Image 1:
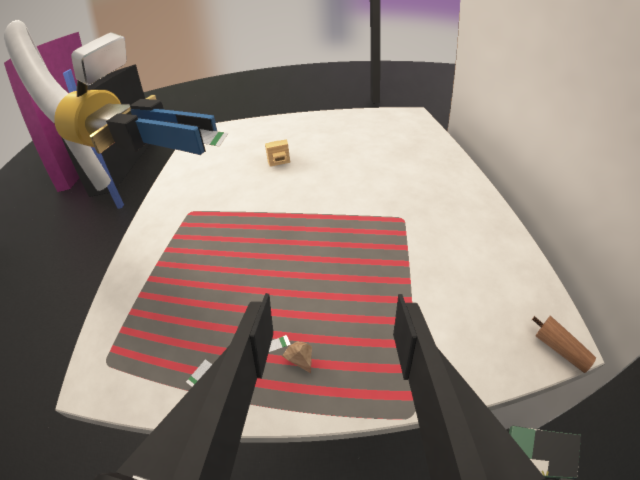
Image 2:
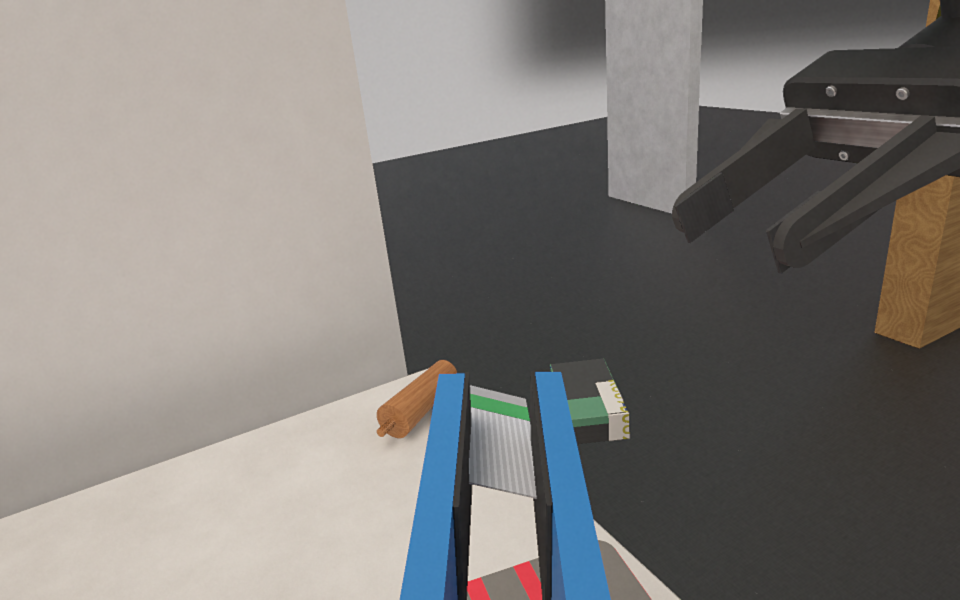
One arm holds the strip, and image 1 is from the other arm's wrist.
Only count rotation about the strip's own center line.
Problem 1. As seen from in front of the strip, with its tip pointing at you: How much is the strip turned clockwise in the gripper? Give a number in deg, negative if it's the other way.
-18
